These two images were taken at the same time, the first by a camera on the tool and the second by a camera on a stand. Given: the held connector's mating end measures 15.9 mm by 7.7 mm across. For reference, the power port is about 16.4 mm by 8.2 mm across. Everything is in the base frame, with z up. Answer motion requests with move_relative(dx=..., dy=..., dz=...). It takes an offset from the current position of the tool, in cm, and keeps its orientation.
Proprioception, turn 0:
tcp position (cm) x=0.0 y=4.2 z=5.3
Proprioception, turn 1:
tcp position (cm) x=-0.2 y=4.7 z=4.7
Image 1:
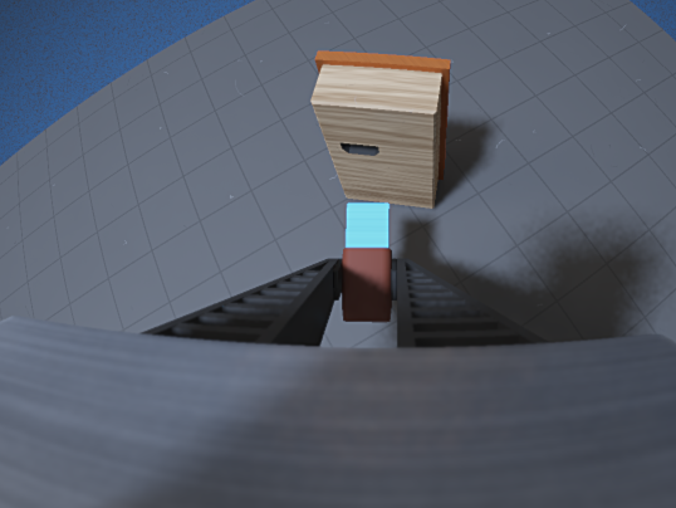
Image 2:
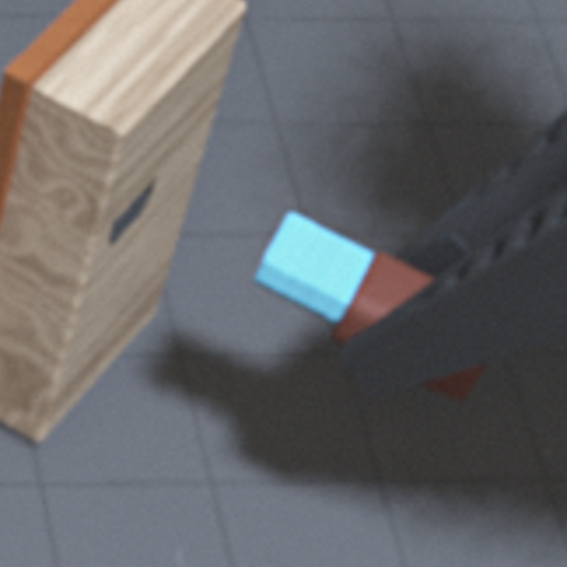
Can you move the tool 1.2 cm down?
move_relative(dx=0.0, dy=0.0, dz=-1.2)
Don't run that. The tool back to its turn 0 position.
move_relative(dx=0.2, dy=-0.5, dz=0.6)
